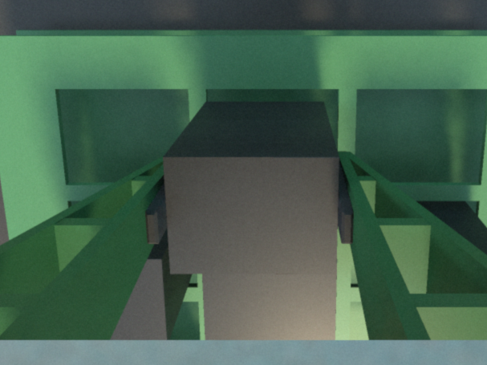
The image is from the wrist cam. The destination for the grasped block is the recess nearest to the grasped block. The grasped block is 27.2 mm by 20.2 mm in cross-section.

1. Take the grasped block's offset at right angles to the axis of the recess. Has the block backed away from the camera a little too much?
Yes
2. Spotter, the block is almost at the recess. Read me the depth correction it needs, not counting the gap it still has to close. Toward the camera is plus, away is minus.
+1 mm
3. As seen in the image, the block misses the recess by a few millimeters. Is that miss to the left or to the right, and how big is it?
To the left, 2 mm
